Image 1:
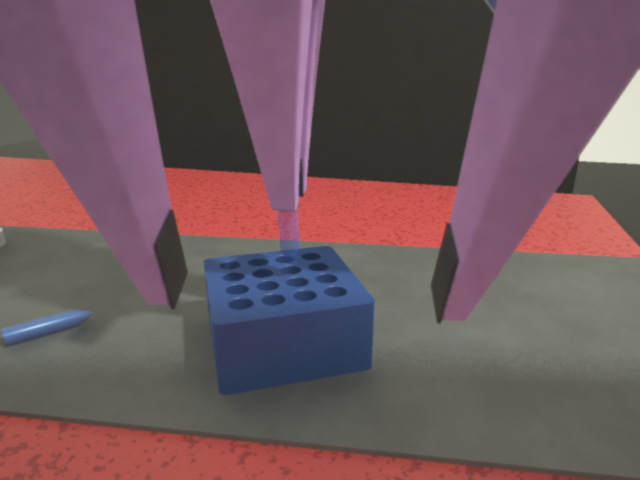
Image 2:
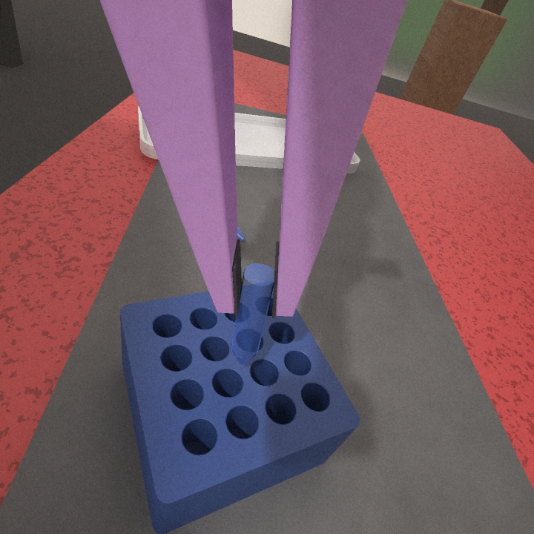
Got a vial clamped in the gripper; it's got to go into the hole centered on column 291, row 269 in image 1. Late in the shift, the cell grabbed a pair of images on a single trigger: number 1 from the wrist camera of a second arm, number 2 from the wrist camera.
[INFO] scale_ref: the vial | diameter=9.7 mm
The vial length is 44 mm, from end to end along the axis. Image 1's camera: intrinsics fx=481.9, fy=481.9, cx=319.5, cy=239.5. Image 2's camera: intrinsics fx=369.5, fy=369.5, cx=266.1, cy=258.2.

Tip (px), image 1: (291, 262)
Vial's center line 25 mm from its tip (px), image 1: (287, 218)
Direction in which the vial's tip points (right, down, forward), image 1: [0.05, 0.91, 0.42]
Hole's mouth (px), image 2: (264, 371)
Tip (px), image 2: (242, 361)
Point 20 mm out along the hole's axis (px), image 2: (277, 342)
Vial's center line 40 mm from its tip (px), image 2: (257, 284)
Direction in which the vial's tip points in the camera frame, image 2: [-0.16, 0.76, 0.63]
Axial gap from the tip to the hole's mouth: 8.7 mm
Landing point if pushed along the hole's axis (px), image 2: (237, 374)
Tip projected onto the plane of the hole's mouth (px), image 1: (291, 278)
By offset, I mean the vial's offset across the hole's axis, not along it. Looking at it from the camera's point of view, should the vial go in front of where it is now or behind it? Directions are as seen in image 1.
behind
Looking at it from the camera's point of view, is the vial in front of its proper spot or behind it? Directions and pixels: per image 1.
front
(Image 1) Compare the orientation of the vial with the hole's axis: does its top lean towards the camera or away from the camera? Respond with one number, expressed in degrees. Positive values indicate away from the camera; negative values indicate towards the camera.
-4
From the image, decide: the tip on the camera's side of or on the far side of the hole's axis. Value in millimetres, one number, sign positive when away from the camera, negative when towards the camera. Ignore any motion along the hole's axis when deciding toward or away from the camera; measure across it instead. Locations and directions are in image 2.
-5.5
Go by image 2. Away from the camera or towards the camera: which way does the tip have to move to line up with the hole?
Away
